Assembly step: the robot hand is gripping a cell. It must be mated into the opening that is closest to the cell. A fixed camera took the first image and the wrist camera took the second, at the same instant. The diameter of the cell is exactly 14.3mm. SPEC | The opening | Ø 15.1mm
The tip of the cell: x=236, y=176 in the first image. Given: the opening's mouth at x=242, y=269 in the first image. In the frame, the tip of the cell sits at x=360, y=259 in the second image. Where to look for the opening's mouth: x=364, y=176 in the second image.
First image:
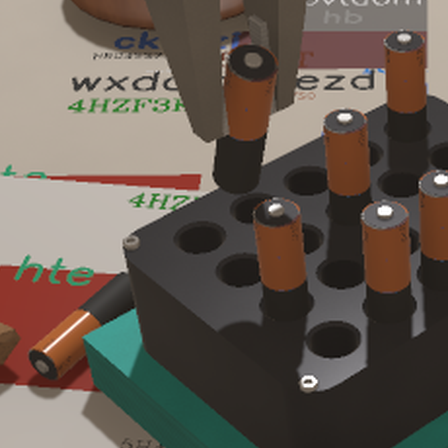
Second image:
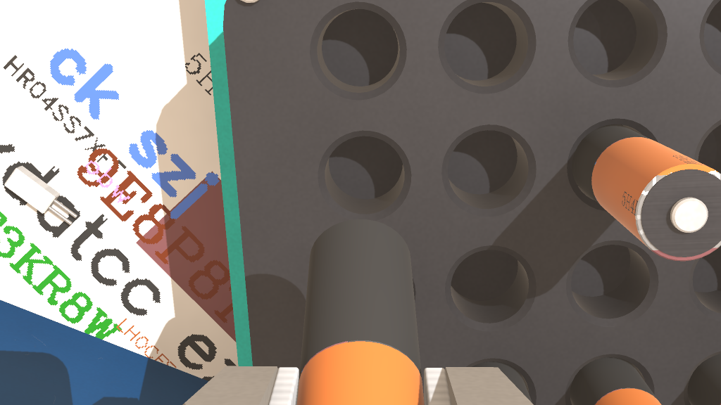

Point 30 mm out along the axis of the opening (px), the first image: x=232, y=195
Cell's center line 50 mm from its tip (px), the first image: x=252, y=61
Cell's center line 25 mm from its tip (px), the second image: x=360, y=387
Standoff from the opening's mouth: 39 mm
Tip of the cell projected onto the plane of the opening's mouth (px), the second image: x=364, y=197
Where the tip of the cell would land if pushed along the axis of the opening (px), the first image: x=249, y=275
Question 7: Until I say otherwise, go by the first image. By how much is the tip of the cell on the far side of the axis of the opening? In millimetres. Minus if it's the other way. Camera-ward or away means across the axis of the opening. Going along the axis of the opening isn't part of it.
-3
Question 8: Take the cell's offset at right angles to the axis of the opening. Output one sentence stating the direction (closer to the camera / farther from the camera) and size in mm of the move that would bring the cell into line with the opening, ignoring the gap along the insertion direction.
Move it 3 mm farther from the camera.
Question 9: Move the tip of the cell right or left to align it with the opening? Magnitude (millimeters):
Left, 2 mm
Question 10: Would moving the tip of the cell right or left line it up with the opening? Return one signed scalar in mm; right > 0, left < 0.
-2
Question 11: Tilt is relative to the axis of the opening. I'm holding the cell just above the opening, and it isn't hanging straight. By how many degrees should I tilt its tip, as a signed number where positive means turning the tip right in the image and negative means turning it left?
10°
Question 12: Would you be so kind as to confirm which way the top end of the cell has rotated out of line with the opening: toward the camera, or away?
Toward
